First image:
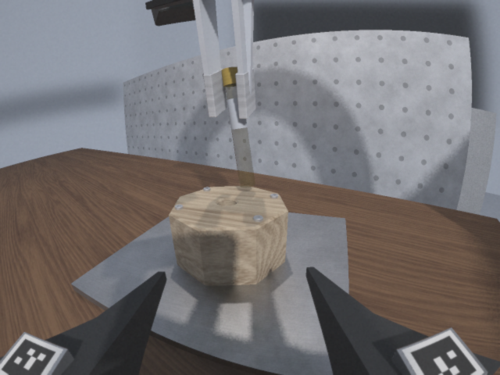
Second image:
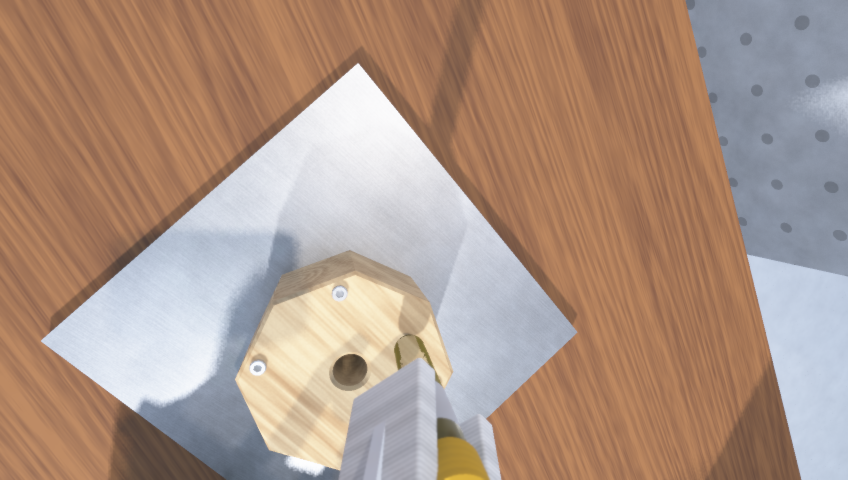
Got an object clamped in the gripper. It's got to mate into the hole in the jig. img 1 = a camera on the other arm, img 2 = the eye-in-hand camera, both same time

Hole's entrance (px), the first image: (227, 201)
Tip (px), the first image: (247, 185)
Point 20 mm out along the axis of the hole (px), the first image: (225, 173)
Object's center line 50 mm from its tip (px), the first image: (238, 119)
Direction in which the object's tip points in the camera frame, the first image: [0.14, 0.95, 0.26]
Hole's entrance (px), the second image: (350, 371)
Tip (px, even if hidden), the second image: (409, 349)
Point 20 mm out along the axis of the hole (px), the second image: (353, 399)
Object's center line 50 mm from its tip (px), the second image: (428, 410)
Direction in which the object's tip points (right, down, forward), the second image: [-0.14, -0.08, 0.99]
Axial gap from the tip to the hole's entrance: 0.53 cm
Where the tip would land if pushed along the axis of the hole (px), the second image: (406, 343)
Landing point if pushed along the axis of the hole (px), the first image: (247, 192)

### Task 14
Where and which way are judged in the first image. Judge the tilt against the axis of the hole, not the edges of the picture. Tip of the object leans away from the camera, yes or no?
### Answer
No

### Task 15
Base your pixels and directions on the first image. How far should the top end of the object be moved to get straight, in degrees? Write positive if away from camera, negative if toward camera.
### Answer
-2.9°

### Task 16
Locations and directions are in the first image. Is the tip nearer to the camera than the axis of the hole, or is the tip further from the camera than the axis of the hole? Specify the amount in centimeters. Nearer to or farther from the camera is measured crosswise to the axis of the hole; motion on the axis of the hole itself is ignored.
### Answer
Further, 1.84 cm

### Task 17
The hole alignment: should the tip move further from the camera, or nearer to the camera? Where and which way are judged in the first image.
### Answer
Nearer

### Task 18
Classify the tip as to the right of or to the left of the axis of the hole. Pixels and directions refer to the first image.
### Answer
Right

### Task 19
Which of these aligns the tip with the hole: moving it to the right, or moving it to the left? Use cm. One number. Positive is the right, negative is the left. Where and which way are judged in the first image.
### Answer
-1.53

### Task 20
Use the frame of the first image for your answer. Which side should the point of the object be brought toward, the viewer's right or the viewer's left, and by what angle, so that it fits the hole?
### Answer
The viewer's left, 6.8°

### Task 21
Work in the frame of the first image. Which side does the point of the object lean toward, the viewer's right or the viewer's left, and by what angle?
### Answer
The viewer's right, 6.8°
